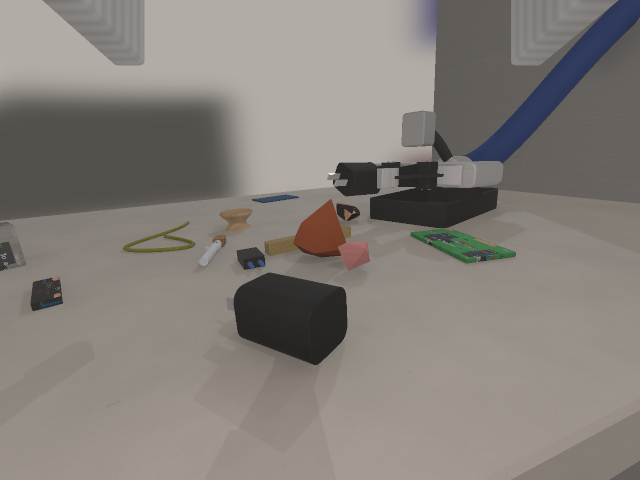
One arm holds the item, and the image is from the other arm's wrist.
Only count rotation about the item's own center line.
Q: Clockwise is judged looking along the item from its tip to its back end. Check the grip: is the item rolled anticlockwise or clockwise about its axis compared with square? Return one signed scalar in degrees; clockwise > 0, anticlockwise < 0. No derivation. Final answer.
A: 27
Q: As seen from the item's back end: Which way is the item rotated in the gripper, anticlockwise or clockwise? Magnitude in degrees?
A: 27° anticlockwise
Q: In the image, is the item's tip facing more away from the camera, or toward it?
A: Toward
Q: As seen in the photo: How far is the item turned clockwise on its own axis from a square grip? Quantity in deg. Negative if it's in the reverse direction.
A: 27
